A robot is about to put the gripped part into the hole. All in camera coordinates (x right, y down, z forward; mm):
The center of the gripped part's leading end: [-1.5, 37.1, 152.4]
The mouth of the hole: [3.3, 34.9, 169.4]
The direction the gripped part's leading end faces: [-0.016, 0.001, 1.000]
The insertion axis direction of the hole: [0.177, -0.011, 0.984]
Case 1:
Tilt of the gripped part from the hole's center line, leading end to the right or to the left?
left
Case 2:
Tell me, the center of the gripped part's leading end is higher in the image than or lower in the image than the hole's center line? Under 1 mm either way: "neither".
lower
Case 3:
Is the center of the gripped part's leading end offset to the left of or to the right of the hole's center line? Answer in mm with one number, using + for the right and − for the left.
-1.7
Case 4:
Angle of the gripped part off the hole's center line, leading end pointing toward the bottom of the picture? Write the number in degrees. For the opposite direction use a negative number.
1
